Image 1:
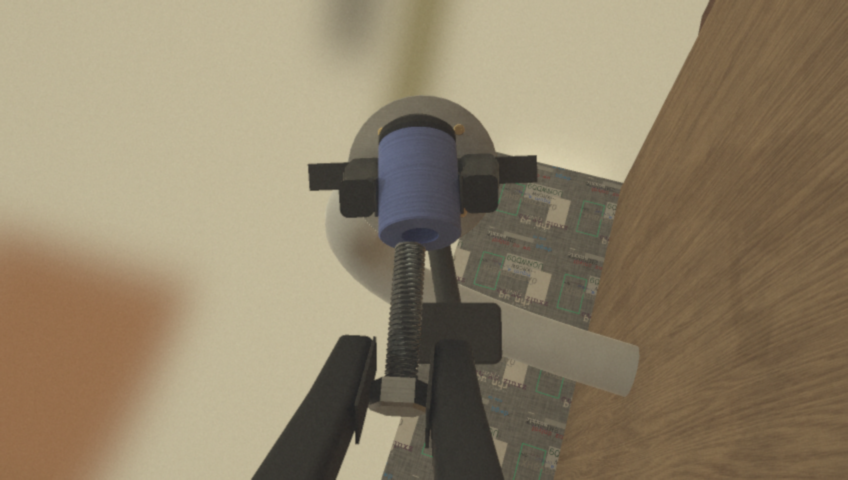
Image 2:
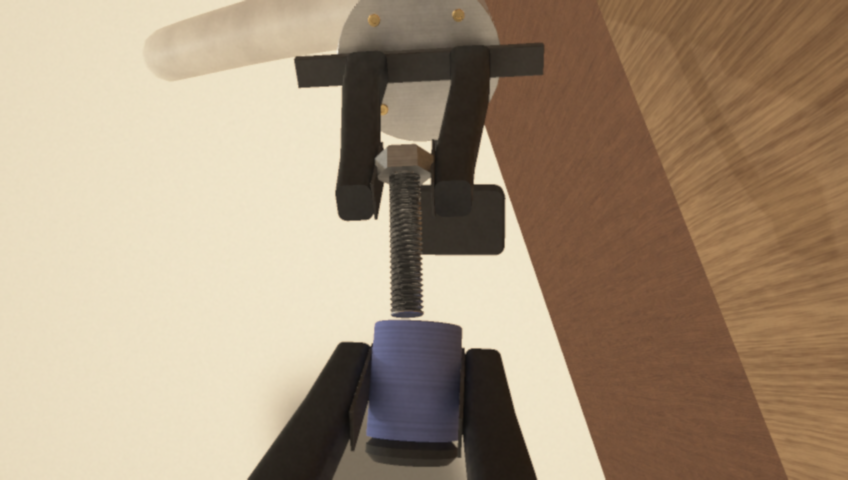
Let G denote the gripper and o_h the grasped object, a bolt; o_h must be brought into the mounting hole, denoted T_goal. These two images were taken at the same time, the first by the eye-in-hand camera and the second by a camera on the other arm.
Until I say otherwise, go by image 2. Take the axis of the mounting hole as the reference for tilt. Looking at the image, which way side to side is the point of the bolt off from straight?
Right
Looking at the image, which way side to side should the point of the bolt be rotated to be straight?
Left
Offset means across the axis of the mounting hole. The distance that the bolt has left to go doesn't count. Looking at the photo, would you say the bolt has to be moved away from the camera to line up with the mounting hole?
Yes
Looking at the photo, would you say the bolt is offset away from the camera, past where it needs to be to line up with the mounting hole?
No
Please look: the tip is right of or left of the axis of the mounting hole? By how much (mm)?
left, 2.8 mm
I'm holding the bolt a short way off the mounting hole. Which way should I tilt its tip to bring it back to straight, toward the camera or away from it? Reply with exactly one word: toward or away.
away
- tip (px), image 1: (410,247)
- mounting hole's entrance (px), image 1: (420,235)
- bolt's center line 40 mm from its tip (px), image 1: (398,409)
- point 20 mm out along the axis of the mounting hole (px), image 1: (422,313)
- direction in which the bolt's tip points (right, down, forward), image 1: [0.06, -0.89, 0.45]
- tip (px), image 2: (407,315)
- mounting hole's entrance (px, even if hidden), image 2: (418,324)
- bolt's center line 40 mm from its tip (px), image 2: (404,155)
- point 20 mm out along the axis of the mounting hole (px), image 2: (423,241)
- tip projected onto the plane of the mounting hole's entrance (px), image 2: (406,322)
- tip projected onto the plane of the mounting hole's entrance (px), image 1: (410,241)
